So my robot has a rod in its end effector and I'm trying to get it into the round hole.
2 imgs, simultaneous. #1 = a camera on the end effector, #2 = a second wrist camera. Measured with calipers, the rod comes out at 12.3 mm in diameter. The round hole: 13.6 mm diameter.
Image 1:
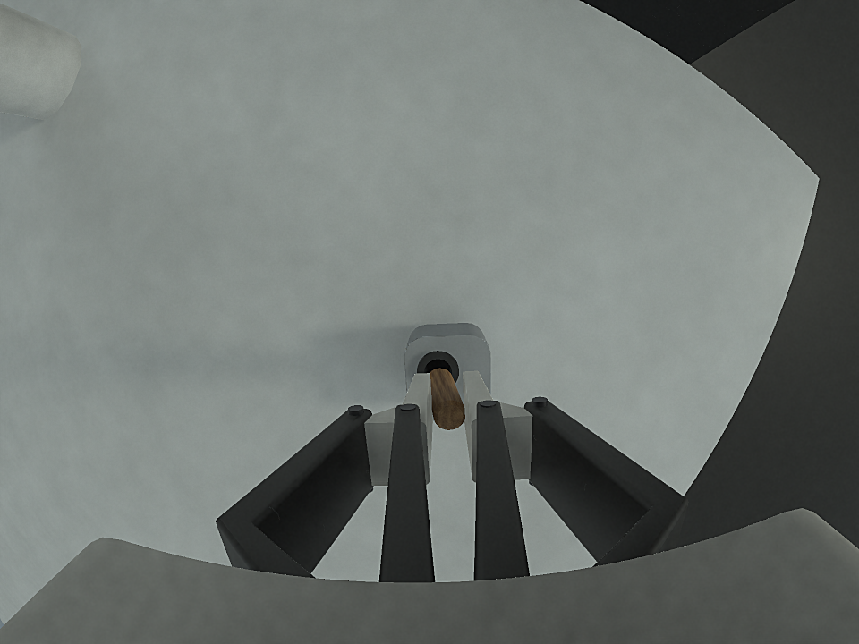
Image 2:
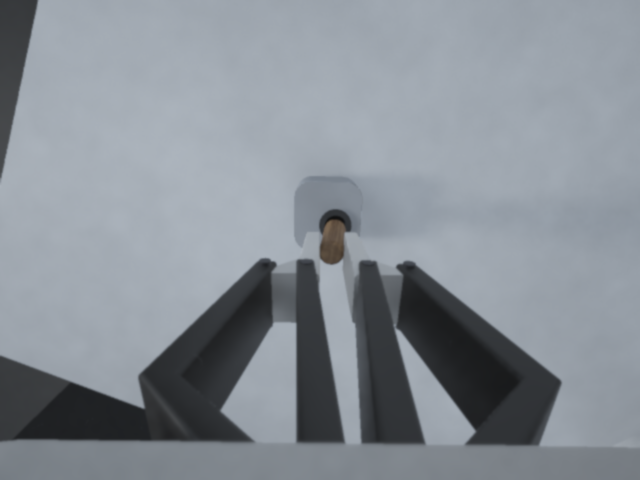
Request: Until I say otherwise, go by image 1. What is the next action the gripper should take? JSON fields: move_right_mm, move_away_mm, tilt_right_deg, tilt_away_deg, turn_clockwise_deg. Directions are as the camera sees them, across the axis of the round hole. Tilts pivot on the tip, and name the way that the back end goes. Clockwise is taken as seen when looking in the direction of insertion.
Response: {"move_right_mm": -0.7, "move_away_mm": -0.5, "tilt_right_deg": -6, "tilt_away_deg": 1, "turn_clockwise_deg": 0}
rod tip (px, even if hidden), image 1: [439, 379]
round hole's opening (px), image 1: [438, 372]
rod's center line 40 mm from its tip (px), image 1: [449, 414]
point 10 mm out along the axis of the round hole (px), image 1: [437, 379]
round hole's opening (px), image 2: [335, 225]
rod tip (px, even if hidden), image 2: [335, 229]
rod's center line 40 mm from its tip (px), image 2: [331, 252]
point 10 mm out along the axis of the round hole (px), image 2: [336, 230]
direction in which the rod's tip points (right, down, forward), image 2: [0.09, -0.31, 0.95]
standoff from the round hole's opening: 9 mm
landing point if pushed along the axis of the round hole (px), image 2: [334, 225]
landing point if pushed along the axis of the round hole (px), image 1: [439, 373]
